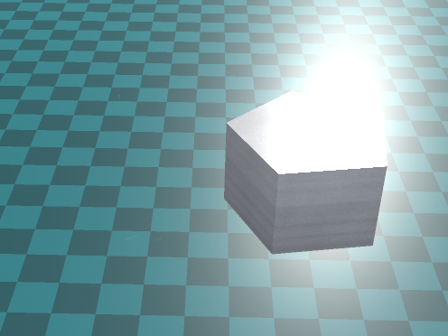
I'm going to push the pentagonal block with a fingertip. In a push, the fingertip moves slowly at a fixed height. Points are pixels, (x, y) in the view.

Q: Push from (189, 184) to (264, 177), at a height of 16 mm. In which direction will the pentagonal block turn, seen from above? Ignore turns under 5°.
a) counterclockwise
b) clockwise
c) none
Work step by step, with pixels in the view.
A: In the view, it goes mostly right.
The center of mass is at (308, 170).
The push's line passes through the center of mass.
Pushing right, through the center of mass, slides it with almost no turn.
Answer: c
